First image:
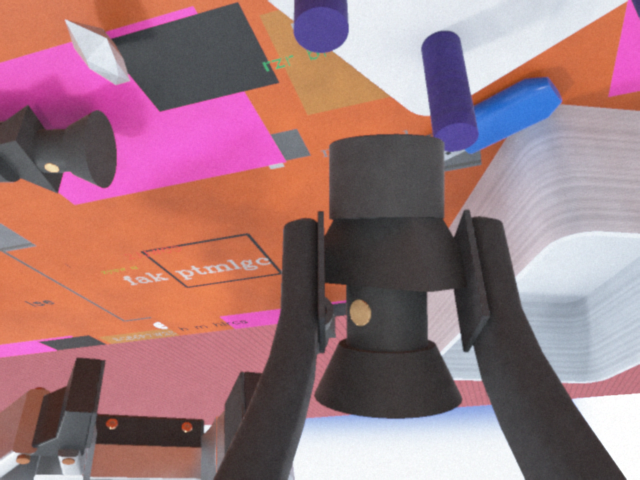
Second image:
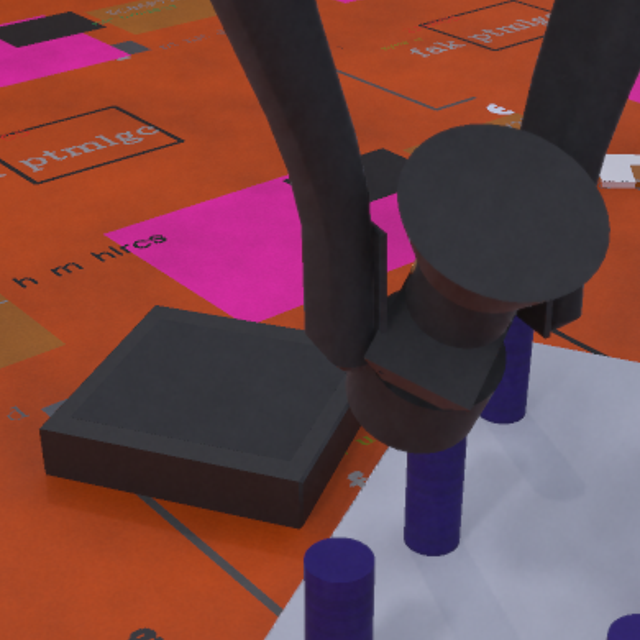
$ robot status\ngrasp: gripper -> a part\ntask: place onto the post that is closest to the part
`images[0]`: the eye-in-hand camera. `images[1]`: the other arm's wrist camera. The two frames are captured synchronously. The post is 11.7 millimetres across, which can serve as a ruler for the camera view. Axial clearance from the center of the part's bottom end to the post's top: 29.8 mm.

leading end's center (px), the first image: (385, 144)
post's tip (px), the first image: (321, 31)
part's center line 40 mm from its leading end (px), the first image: (386, 360)
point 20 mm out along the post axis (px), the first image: (322, 102)
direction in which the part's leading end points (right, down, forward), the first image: [-0.01, -1.00, -0.01]
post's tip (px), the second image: (339, 559)
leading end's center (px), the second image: (412, 393)
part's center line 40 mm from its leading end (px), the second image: (489, 239)
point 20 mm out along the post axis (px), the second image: (340, 459)
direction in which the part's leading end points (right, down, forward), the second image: [-0.17, 0.47, 0.87]
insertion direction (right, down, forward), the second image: [0.01, 0.83, 0.55]
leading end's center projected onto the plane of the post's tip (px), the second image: (405, 545)
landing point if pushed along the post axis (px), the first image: (376, 33)
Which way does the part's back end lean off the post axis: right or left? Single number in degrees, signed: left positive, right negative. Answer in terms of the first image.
+2.4
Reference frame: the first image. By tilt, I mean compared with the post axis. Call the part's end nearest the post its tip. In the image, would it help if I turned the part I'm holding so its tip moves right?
No
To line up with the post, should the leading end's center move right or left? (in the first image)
left
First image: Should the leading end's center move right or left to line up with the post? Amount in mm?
left, 12 mm
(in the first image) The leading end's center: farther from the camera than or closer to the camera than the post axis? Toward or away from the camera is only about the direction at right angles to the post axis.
farther
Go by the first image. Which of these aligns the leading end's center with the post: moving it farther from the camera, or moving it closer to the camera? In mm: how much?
closer, 2 mm
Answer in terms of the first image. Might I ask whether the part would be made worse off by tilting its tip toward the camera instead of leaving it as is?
Yes
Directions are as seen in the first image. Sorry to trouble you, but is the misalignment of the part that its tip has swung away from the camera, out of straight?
No
